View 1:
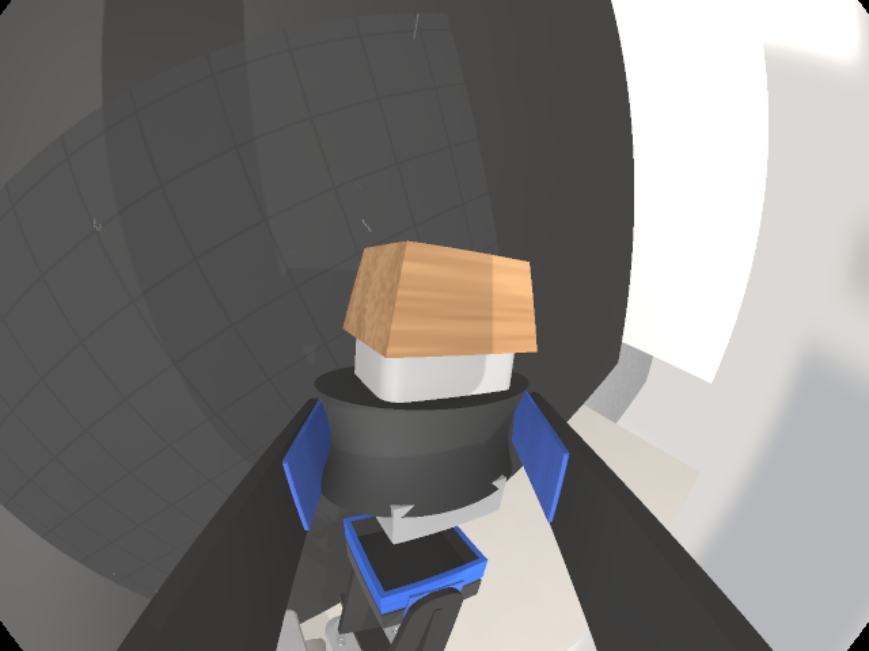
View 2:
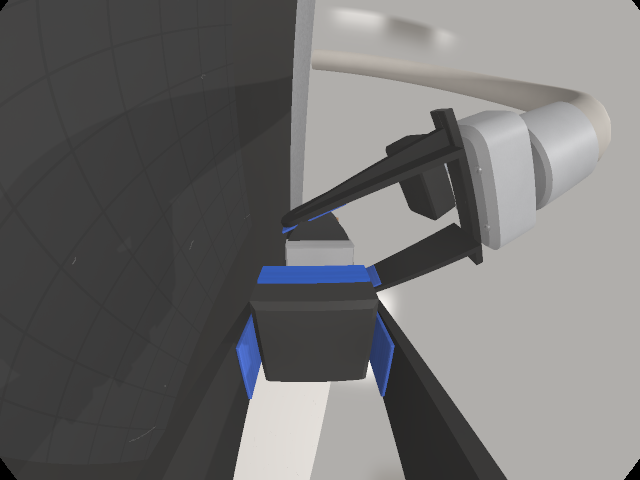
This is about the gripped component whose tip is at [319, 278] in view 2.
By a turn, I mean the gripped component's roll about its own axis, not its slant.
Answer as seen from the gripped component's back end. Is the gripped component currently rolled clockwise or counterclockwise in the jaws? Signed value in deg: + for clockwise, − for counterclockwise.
-27

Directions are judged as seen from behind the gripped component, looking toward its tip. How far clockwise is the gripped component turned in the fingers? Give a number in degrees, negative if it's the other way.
-27

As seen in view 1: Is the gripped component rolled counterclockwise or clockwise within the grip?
counterclockwise

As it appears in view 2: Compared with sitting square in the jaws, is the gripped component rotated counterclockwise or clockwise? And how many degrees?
27° clockwise
